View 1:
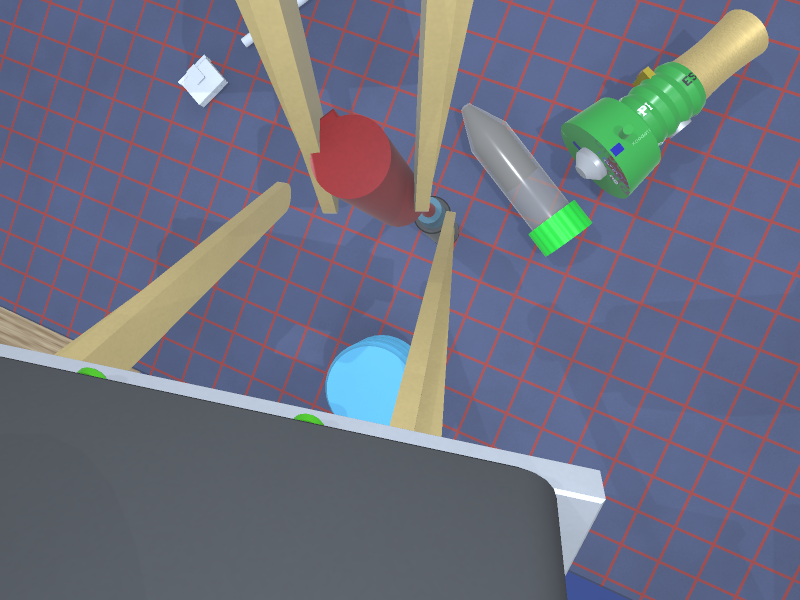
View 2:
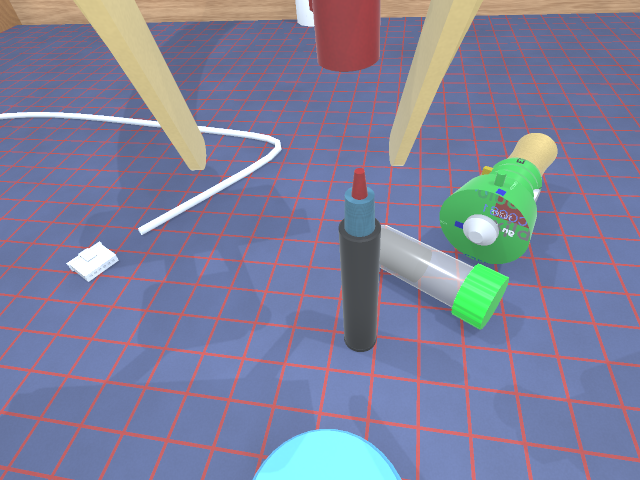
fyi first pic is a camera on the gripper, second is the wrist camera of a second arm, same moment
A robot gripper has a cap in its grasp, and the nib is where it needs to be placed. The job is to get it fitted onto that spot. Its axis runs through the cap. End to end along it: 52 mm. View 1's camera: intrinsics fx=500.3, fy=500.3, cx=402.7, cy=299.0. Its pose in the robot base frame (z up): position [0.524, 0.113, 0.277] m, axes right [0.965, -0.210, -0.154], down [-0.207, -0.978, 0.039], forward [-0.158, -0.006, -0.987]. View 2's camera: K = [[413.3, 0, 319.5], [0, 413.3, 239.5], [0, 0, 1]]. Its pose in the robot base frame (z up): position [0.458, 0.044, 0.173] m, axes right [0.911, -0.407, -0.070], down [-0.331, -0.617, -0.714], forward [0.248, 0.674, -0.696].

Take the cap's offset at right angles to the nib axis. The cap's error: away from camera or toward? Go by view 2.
Toward the camera.

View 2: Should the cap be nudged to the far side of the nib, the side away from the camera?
Yes

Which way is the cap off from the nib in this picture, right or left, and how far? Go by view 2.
Left, 2.7 mm

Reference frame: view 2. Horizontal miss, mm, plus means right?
-2.7 mm

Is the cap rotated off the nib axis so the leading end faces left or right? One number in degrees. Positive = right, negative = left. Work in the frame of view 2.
+1
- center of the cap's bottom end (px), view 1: [398, 199]
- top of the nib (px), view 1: [425, 206]
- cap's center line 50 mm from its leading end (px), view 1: [352, 158]
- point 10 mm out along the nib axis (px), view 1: [422, 202]
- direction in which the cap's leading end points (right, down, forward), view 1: [0.17, -0.04, 0.98]
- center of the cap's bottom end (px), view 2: [348, 59]
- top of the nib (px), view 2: [359, 170]
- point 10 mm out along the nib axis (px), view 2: [359, 144]
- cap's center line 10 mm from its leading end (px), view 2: [346, 17]
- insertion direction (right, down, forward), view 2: [0.07, 0.71, 0.70]
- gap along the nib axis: 37.6 mm
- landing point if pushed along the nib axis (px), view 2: [351, 178]
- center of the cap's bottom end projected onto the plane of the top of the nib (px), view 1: [415, 215]
